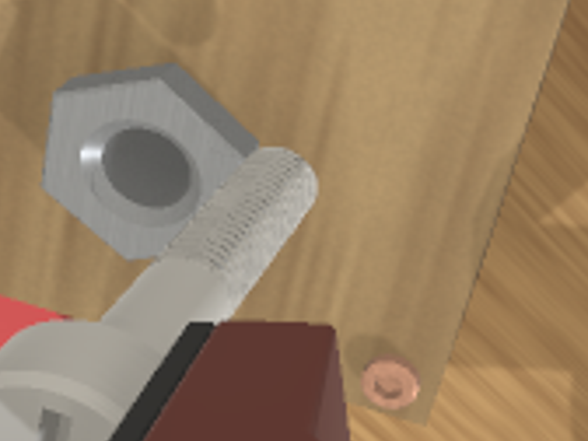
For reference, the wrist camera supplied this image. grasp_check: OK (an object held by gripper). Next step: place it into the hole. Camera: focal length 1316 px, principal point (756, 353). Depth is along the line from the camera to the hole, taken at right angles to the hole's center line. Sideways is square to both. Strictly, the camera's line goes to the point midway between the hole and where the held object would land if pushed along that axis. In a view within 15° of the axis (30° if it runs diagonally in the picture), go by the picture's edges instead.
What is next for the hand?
Move the object 10.8 mm left and 11.7 mm away from the camera. Then slide it straight in.
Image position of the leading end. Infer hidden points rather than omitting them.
(280, 181)
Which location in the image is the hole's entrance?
(141, 174)
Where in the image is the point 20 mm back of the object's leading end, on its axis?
(208, 269)
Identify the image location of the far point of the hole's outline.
(118, 203)
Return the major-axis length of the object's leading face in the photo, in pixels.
80 px
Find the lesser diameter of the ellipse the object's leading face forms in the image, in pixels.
65 px
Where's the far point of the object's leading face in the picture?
(259, 205)
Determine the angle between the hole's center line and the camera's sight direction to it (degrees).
34 degrees
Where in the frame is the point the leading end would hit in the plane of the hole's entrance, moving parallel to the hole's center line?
(290, 165)
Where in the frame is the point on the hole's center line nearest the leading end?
(127, 190)
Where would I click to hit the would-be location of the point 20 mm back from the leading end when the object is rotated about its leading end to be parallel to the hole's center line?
(214, 275)
